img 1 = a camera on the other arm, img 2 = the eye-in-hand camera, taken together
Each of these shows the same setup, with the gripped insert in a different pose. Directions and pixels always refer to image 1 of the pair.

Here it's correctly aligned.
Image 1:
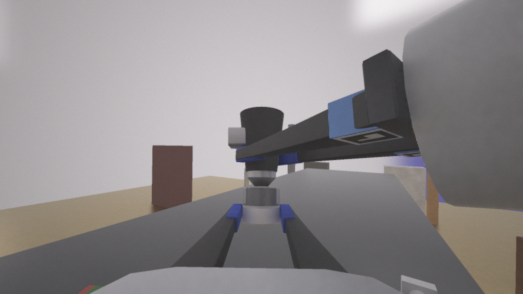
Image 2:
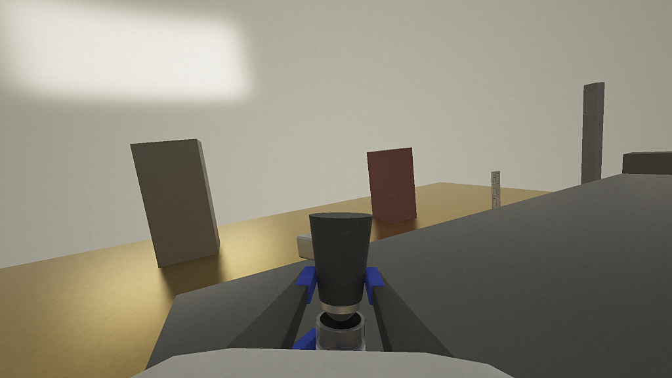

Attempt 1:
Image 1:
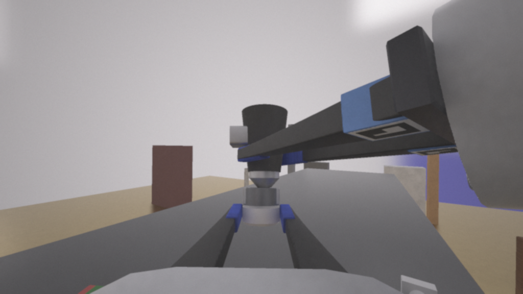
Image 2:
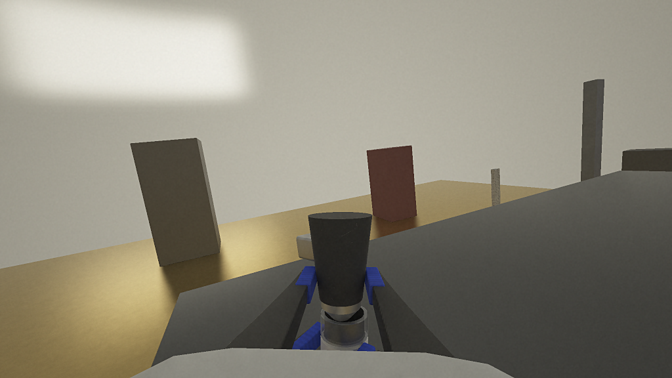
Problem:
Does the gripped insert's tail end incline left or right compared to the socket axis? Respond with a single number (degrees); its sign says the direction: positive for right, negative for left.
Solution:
0.0
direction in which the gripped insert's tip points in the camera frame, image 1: [-0.01, 0.98, -0.18]

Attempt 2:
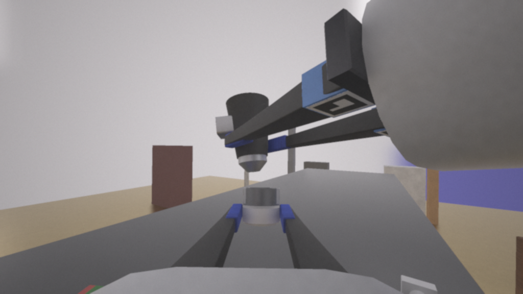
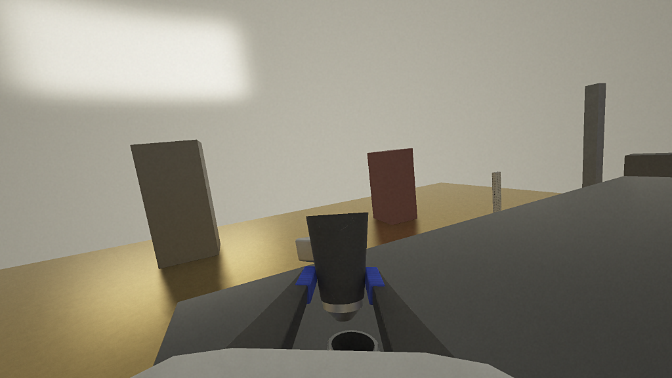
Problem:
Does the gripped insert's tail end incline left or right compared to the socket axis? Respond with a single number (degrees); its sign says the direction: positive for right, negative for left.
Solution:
-6.1
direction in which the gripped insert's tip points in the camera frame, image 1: [0.10, 0.97, -0.22]
